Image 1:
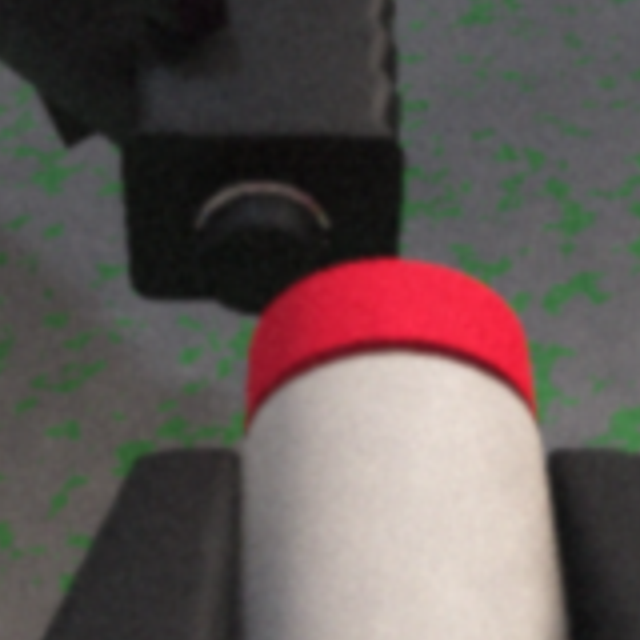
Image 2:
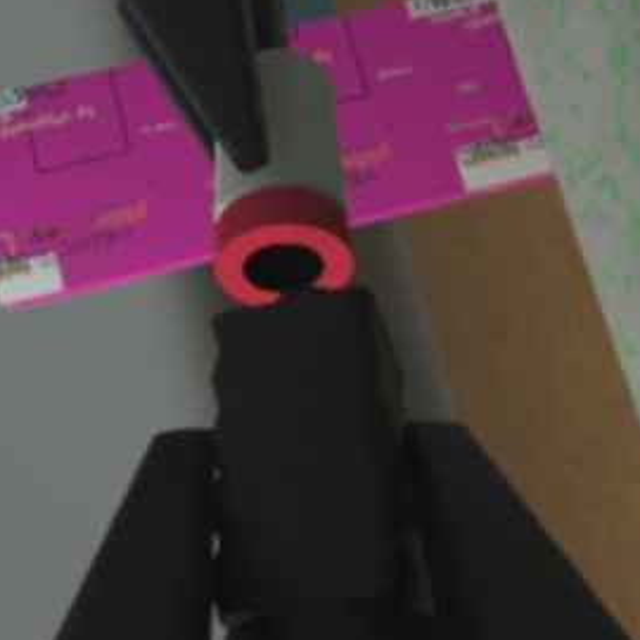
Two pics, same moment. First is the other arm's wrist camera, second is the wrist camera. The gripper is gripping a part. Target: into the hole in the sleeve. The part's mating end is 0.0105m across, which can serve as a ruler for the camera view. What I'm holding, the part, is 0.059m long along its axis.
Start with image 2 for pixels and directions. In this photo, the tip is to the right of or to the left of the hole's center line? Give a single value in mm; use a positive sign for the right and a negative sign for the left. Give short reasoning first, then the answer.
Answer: Tip at (309, 310), hole at (283, 268)
Gap along the axis ≈ 14.5 mm
Pushed straight in, it lands at (303, 220)
Its miss has a component of 22.2 px to the right
Scale that way ≈ 7.28 px/mm
Offset = 22.2 / 7.28 = 3.0 mm
Answer: +3.0
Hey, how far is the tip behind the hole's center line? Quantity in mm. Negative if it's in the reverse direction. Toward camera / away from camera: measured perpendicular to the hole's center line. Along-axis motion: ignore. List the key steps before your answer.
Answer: Image 2: tip at (309, 310), hole at (283, 268)
Image 1: tip at (260, 272), hole at (387, 362)
Let g be the gap along the axis, d the offset away from image 2's camera, and s the offset to the right in image 2
s ≈ 3.1 mm
In image 2 it looks 5.2 mm out along the axis: 0.8 g + 0.61 d - 0.01 s = 5.2
In image 1 it looks -9.7 mm across the axis (right is positive): 0.99 d + 0.17 s = -9.7
Solving: g = 14.4 mm, d = -10.3 mm
Answer: -10.3
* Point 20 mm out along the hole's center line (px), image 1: (378, 177)
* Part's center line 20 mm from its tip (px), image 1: (267, 117)
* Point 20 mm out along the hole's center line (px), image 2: (290, 393)
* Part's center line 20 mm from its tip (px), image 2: (320, 461)
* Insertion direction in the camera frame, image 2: [-0.02, -0.76, 0.65]
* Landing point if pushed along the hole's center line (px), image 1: (254, 413)
